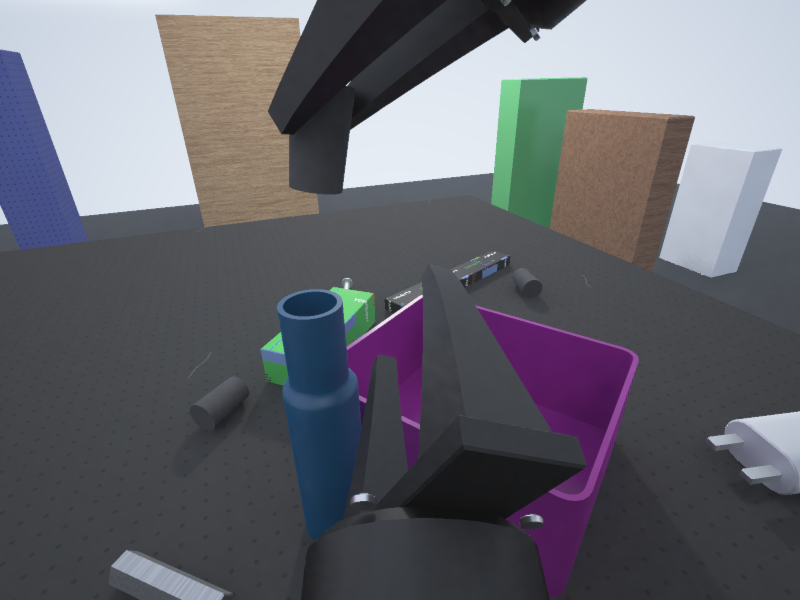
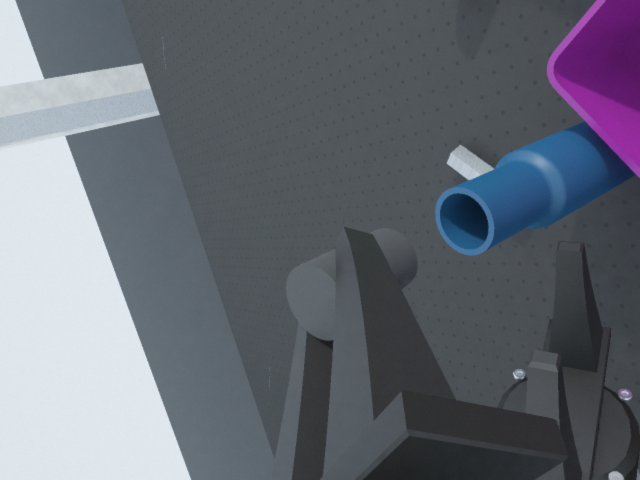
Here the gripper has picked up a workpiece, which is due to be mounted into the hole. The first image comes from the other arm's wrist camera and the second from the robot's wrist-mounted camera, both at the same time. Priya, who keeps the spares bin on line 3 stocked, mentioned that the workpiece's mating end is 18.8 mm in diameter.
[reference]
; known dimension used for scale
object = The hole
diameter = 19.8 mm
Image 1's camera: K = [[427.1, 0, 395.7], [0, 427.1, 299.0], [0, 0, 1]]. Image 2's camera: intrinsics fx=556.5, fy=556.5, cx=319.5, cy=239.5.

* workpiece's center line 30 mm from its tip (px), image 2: [320, 299]

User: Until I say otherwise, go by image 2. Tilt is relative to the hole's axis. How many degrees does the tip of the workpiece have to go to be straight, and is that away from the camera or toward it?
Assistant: 9°, toward the camera

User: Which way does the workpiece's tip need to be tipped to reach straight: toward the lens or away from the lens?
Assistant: Toward the lens, by 9°.
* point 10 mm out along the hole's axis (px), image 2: [444, 231]
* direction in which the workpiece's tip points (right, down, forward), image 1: [-0.14, 0.91, 0.39]
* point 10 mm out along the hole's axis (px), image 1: [307, 278]
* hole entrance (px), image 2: [463, 221]
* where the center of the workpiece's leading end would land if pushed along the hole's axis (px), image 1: [327, 297]

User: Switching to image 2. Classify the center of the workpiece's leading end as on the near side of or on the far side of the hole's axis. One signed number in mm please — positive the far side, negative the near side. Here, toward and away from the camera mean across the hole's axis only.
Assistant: -7

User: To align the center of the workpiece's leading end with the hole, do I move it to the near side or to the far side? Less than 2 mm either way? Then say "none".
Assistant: far side
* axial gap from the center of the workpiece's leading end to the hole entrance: 41 mm
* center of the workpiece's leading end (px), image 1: [315, 188]
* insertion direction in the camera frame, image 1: [0.02, 0.89, 0.46]
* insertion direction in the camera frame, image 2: [0.77, -0.33, 0.55]
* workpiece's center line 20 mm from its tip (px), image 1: [320, 124]
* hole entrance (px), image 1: [310, 303]
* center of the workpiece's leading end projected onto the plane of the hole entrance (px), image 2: [478, 214]
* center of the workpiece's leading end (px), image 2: [390, 257]
